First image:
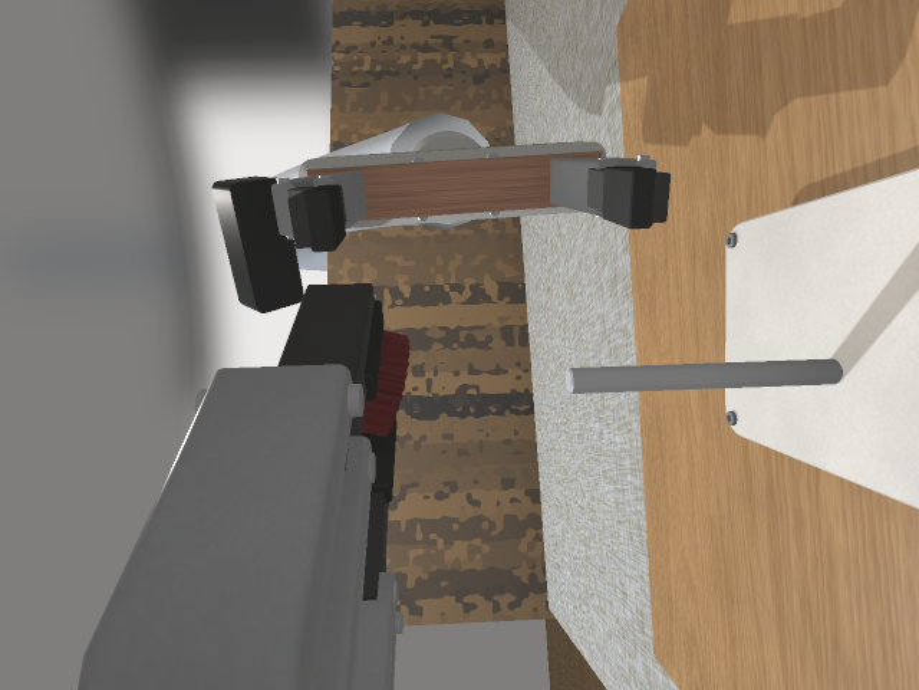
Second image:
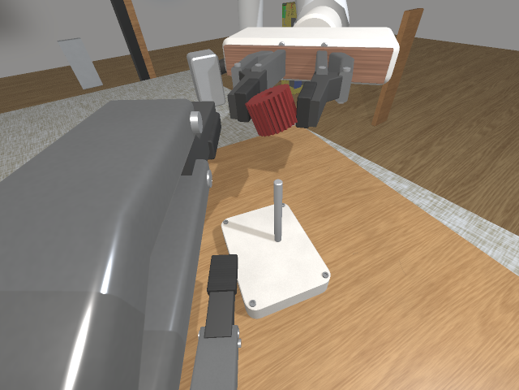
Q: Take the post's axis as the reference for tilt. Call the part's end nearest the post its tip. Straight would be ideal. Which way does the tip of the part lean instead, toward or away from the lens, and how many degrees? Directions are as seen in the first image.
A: Away from the lens, 17°
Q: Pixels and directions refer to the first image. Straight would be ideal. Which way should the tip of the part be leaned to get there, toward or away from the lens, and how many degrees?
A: Toward the lens, 17°
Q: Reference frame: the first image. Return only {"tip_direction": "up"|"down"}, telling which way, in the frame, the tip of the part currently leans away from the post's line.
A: {"tip_direction": "down"}
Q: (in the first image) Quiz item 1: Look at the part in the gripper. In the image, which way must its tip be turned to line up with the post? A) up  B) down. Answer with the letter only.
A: A
